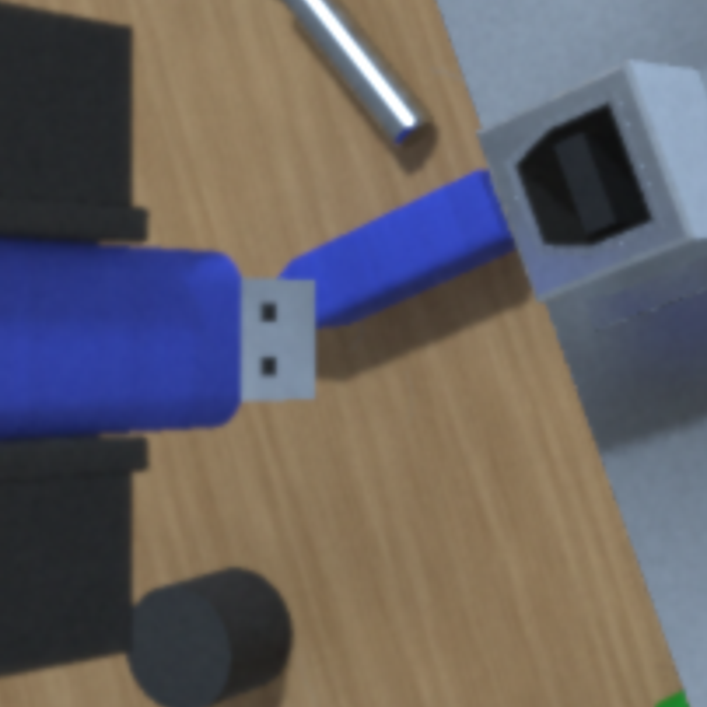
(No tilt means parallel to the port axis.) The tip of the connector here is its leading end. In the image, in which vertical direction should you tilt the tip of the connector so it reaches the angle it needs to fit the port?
Up
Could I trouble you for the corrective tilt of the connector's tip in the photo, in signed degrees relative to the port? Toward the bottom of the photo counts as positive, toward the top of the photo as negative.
-3°
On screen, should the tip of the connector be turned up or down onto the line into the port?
up
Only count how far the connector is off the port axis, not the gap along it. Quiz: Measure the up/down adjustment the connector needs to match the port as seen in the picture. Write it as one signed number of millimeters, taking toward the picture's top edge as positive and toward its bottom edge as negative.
+9.3 mm
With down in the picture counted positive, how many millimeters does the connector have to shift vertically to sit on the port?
-9.3 mm
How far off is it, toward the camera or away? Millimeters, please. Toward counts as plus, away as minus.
-19.9 mm
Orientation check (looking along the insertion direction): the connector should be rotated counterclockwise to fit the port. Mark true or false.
True
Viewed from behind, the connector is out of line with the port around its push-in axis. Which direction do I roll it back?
Counterclockwise
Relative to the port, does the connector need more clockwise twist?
No.
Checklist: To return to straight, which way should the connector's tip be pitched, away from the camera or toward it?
The tip should be pitched 3° away from the camera.
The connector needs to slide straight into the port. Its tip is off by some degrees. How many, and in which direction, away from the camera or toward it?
3 degrees, toward the camera.
